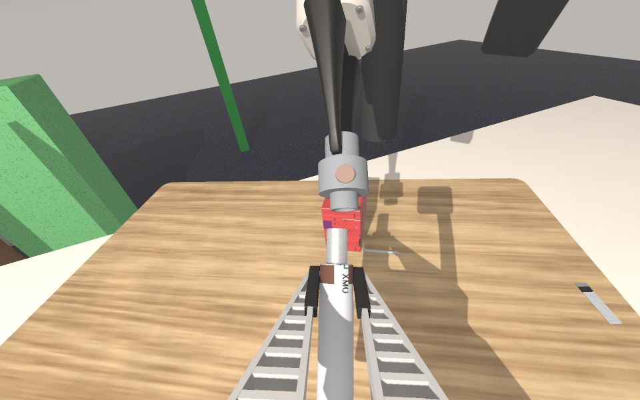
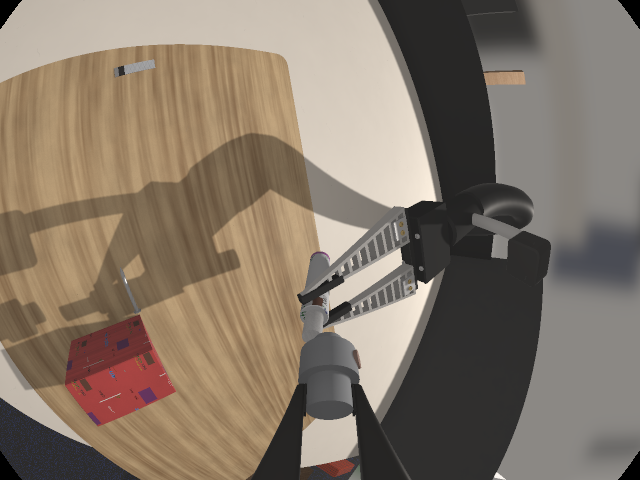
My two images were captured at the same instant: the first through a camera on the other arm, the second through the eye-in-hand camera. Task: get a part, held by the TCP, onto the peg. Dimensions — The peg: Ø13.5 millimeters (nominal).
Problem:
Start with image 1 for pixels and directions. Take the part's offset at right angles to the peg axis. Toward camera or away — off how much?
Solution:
11.9 mm toward the camera.
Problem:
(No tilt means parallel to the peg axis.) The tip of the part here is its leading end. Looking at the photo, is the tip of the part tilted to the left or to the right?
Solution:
To the right.
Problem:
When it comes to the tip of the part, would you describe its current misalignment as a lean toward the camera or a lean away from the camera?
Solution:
Away
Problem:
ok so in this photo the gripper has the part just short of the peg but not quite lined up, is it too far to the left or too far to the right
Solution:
too far to the right
